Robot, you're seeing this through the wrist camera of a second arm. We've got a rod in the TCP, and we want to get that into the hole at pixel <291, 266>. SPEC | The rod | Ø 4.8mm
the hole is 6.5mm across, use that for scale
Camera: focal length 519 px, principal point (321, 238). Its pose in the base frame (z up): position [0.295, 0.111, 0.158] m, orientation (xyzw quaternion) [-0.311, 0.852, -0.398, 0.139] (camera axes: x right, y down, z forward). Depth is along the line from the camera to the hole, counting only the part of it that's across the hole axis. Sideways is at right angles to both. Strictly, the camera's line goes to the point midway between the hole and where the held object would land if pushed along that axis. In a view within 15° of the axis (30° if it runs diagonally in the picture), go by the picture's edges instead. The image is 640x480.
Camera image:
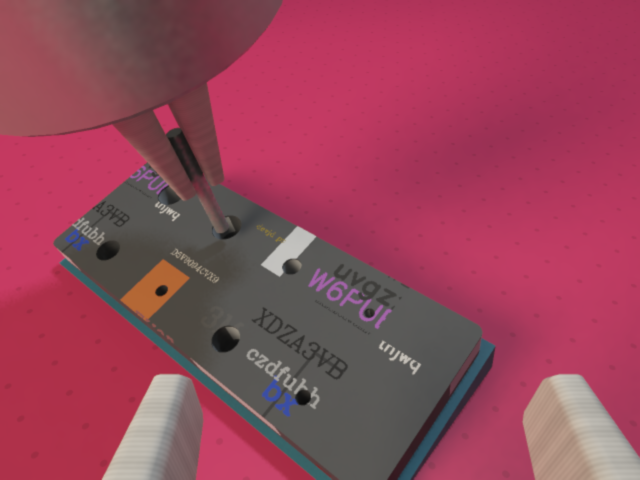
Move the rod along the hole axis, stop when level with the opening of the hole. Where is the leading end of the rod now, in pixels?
(227, 238)
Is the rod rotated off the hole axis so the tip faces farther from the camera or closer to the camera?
closer
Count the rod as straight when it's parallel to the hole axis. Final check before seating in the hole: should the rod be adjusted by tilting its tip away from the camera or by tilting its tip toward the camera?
It should be adjusted by tilting its tip 8° away from the camera.
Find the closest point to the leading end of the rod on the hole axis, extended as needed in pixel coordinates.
(287, 255)
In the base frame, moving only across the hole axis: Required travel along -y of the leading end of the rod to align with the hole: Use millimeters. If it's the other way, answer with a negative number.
3.4
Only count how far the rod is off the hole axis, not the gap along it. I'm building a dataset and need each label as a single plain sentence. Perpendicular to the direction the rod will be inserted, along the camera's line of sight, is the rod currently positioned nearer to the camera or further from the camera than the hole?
It is positioned further from the camera.
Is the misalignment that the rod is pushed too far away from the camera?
Yes
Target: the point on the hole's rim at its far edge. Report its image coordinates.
(288, 259)
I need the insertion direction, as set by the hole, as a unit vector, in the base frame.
[0.00, -0.28, -0.96]
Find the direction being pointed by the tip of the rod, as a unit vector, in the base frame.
[-0.13, -0.21, -0.97]
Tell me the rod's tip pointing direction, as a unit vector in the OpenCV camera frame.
[0.23, 0.69, 0.69]
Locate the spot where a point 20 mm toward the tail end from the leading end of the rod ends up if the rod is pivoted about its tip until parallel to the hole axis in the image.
(202, 188)
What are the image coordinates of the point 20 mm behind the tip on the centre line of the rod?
(199, 183)
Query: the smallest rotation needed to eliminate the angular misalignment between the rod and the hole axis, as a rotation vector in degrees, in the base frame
[-4, -7, 2]
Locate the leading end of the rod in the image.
(222, 228)
